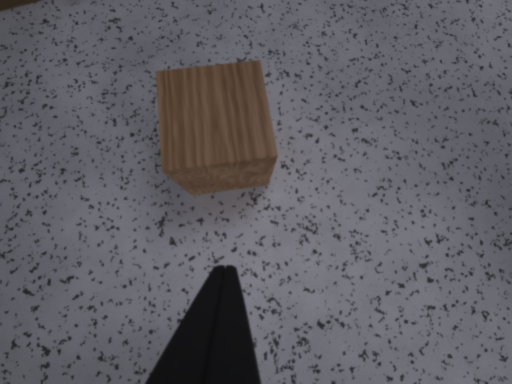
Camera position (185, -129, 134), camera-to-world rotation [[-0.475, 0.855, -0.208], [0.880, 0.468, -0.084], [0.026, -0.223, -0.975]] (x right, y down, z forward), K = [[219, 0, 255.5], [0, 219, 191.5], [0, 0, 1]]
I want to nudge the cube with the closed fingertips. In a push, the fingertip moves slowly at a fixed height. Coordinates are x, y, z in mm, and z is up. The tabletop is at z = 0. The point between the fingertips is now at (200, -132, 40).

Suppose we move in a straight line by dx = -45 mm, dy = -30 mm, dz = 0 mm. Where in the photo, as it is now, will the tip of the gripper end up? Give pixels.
(218, 147)

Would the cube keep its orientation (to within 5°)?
Yes

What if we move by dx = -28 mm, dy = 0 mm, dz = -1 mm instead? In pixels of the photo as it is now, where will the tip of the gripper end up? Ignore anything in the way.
(257, 211)

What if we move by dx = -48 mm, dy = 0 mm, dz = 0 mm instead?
(278, 171)

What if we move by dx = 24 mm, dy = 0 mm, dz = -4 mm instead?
(197, 323)

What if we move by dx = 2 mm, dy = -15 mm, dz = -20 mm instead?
(202, 253)

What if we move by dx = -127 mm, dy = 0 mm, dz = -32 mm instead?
(326, 87)

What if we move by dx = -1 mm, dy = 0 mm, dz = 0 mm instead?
(226, 268)

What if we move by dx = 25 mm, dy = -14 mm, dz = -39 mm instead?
(189, 291)
